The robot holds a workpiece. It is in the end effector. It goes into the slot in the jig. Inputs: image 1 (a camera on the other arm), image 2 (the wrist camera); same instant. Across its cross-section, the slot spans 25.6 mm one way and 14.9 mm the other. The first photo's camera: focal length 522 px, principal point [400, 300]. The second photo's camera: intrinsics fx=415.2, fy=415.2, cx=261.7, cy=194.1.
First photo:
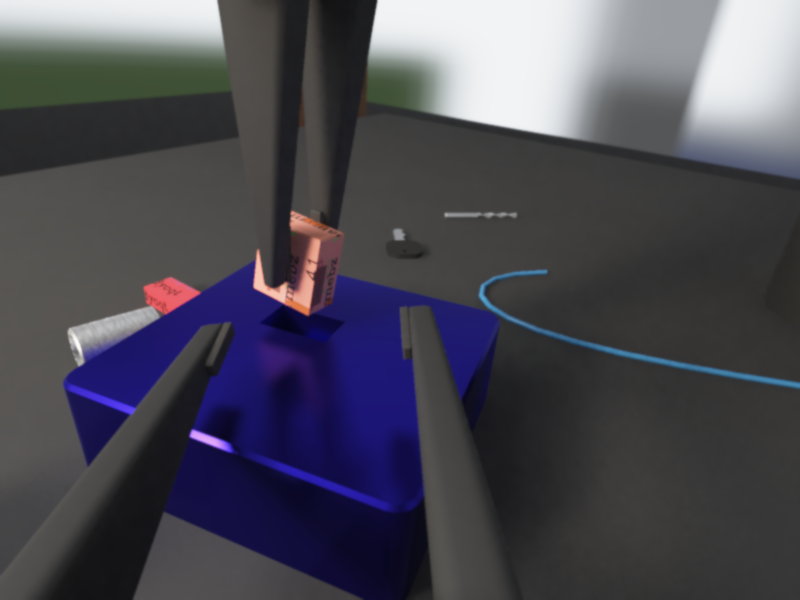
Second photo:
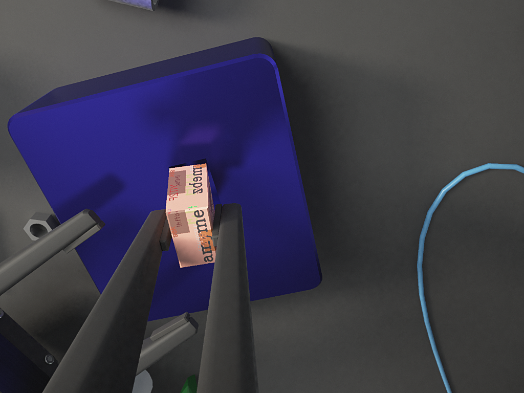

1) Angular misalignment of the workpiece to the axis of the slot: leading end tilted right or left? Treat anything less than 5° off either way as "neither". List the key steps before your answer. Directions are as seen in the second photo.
Leading end at [193, 192]
20 mm back along its center line: [193, 226]
If it were straight, that would be at [186, 221]
The difference has a component of 8.1 px right
At about 3.05 px/mm, that's 8.1 / 3.05 = 2.7 mm
Its tail end leans asin(2.7 / 20) = 8° that way, so its leading end points left
=> left
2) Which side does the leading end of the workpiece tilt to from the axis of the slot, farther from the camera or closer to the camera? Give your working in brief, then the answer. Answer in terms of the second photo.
If it were straight, the workpiece would be seen about 30° from end-on
It's seen about 34° from end-on
Its tail end leans 34 - 30 = 4° farther from the camera, so its leading end points closer to the camera
=> closer
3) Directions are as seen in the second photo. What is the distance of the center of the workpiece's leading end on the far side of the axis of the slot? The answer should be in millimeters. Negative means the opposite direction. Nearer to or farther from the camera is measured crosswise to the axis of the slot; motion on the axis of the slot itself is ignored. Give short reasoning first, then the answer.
The second photo: leading end at [193, 192], slot at [197, 191]
The first photo: leading end at [292, 296], slot at [302, 322]
Let g be the gap along the axis, d the offset away from the second photo's camera, and s the offset to the right in the second photo
s ≈ -1.3 mm
In the second photo it looks 0.7 mm out along the axis: 0.49 g + 0.87 d + 0.01 s = 0.7
In the first photo it looks 9.0 mm out along the axis: 0.85 g - 0.45 d + 0.26 s = 9.0
Solving: g = 8.8 mm, d = -4.1 mm
=> -4.1
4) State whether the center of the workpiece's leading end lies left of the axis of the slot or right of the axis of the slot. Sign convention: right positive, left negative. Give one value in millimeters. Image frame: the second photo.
-1.3
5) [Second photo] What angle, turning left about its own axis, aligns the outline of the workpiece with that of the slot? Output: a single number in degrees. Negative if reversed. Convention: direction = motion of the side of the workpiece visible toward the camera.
8
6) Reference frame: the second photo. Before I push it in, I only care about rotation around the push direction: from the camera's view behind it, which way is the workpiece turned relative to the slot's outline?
Clockwise
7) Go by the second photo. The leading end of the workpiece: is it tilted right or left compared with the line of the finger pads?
left
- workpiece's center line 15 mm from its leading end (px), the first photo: [298, 257]
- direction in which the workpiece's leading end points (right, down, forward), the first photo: [-0.22, 0.87, 0.44]
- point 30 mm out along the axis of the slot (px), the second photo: [187, 234]
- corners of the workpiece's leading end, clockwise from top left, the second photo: [171, 168], [204, 164], [214, 213], [183, 218]
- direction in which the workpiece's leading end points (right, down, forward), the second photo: [-0.14, -0.57, 0.81]
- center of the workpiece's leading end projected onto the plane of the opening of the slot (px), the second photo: [196, 181]
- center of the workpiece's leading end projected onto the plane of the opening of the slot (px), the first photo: [293, 318]
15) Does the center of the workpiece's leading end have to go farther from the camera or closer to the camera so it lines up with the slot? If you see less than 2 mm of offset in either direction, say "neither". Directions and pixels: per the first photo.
closer
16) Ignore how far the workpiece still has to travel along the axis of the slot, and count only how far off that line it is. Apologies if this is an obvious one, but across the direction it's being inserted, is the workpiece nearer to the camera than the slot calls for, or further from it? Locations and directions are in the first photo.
further
